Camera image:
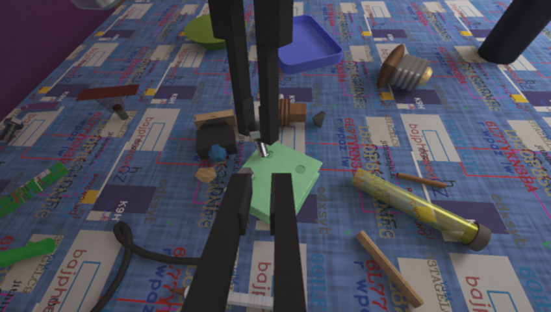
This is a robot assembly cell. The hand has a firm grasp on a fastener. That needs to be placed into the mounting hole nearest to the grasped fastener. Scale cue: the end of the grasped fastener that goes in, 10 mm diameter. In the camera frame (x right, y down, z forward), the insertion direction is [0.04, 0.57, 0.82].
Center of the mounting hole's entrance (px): [268, 154]
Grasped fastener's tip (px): [263, 154]
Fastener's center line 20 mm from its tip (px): [259, 140]
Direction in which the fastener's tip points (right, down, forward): [0.17, 0.63, 0.76]
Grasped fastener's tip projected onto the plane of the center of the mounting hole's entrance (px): [263, 155]

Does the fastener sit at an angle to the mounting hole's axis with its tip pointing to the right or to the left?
Right

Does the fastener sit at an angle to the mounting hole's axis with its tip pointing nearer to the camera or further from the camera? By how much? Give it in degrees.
5° nearer

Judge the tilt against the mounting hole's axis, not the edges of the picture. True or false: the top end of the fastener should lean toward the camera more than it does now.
True

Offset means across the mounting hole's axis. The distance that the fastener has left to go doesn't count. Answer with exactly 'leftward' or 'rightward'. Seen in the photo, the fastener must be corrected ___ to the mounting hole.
rightward

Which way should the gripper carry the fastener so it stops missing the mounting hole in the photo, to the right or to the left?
It should carry it to the right.

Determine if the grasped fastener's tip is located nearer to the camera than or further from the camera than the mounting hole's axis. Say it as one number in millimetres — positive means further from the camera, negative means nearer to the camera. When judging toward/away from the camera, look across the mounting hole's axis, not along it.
-1
